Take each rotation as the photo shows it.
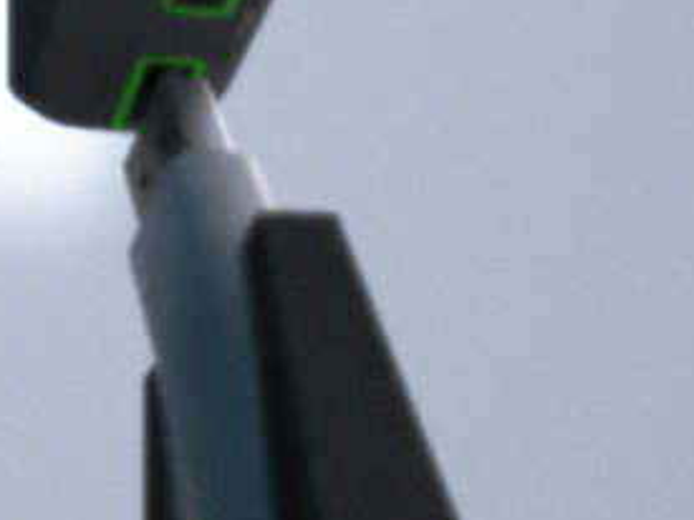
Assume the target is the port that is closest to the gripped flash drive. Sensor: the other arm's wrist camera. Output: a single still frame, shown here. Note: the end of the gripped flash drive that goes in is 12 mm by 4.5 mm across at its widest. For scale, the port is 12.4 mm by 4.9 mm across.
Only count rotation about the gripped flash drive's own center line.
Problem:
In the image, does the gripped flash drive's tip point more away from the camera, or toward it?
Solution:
away

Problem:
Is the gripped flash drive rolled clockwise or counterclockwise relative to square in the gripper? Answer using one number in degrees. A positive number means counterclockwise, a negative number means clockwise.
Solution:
-9

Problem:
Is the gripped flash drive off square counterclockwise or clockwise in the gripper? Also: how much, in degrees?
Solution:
9° clockwise
